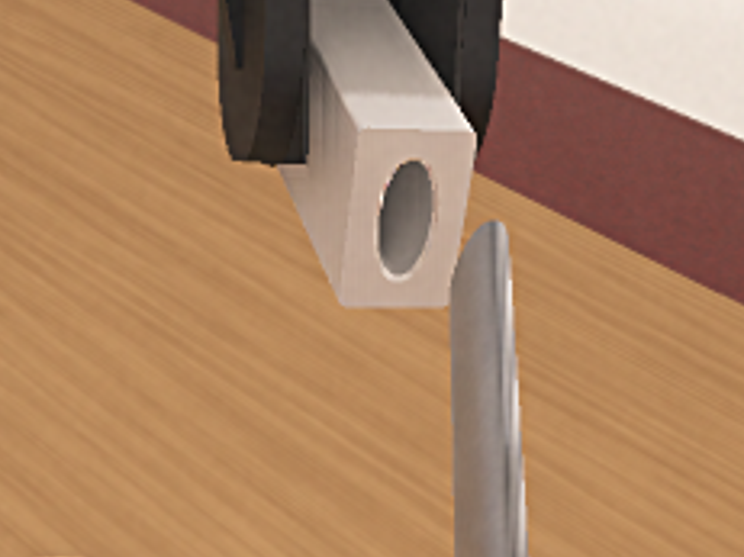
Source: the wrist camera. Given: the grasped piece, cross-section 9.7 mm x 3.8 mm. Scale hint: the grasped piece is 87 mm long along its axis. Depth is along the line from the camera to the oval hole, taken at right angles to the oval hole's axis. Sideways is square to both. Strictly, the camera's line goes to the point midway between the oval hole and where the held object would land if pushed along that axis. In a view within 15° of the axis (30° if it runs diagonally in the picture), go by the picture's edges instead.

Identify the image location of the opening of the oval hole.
(406, 221)

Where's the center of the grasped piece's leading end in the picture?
(478, 274)

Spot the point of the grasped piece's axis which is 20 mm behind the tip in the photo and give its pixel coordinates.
(485, 434)

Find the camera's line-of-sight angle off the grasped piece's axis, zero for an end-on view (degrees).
32.8

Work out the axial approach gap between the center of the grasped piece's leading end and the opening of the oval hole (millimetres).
18

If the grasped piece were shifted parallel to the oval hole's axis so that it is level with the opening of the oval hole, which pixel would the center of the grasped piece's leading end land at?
(418, 170)

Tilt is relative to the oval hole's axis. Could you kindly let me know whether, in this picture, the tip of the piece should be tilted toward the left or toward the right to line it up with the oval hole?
The tip should be tilted toward the left.

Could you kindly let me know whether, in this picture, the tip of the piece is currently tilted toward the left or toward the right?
The tip is tilted toward the right.

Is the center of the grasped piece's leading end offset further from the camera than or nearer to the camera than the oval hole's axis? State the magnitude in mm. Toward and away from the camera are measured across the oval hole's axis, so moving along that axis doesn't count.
4 mm nearer

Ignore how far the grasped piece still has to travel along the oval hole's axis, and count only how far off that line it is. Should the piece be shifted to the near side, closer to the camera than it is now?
No

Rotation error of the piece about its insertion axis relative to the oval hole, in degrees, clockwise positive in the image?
+6.7

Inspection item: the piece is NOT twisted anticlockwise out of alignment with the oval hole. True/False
True

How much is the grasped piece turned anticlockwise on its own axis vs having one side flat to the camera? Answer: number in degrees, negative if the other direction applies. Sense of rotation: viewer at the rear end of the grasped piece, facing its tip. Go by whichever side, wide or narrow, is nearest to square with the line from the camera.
-19.0
